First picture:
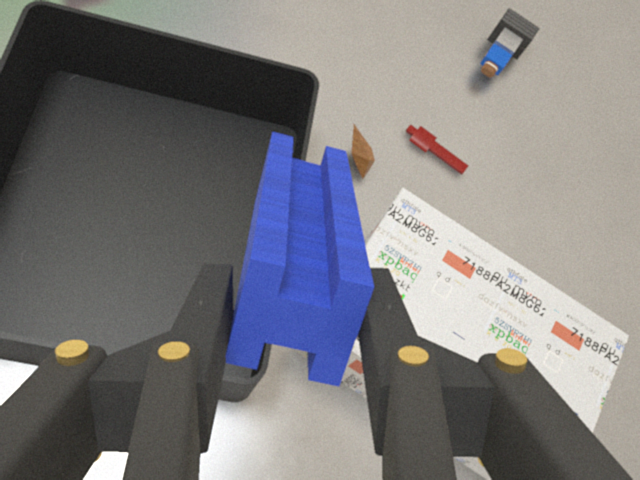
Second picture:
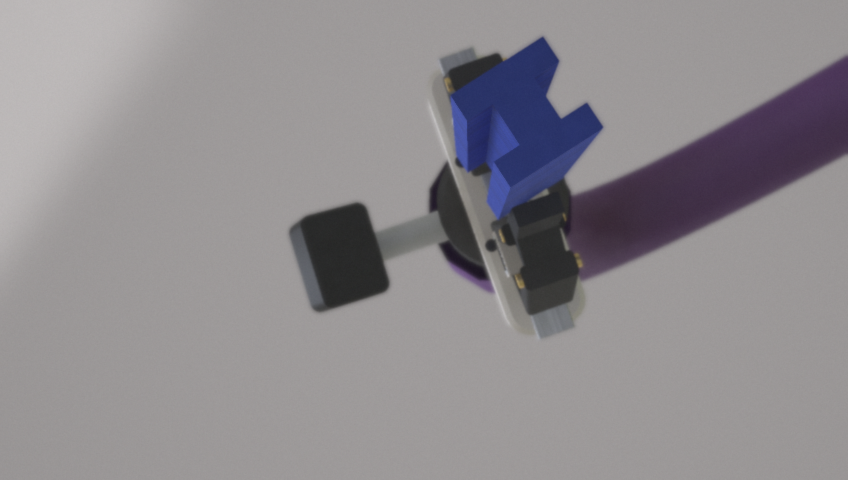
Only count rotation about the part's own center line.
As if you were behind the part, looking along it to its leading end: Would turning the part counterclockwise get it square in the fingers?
Yes
